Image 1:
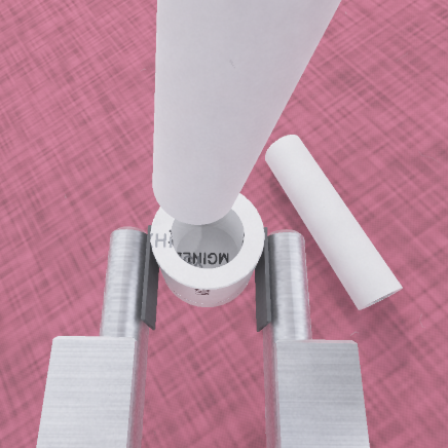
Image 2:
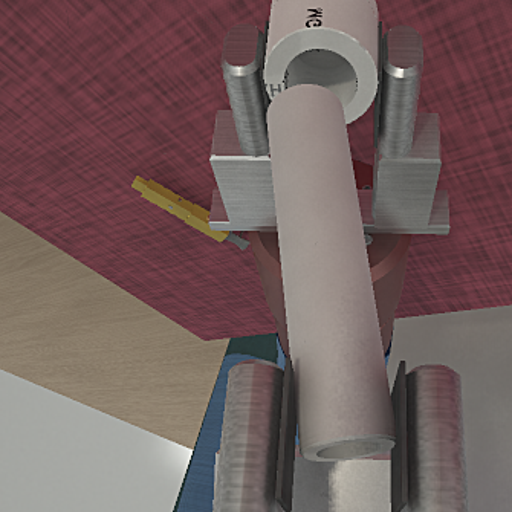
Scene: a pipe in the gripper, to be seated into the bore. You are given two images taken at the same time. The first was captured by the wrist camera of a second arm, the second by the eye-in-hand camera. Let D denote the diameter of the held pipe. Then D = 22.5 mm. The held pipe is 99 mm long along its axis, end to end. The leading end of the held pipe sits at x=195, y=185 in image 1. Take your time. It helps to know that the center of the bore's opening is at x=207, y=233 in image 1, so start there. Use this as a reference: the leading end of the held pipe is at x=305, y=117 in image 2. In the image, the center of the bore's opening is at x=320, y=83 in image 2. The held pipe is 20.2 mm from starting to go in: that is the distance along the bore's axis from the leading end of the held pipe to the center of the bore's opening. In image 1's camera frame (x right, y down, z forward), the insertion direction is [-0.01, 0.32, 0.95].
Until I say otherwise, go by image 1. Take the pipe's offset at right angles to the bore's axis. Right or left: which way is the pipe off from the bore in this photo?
It's off to the left.
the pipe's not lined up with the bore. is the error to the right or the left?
to the left
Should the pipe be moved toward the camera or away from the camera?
toward the camera
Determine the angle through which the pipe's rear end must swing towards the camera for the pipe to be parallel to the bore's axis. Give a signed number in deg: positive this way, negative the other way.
-1.7
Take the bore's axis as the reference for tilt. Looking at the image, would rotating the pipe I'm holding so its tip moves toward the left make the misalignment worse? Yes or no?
Yes
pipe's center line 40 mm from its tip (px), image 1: x=227, y=64
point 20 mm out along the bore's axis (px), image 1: x=208, y=204
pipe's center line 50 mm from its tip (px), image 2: x=324, y=265
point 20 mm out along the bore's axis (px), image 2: x=318, y=131
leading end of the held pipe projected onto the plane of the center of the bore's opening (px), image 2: x=308, y=67
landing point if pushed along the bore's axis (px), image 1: x=197, y=217
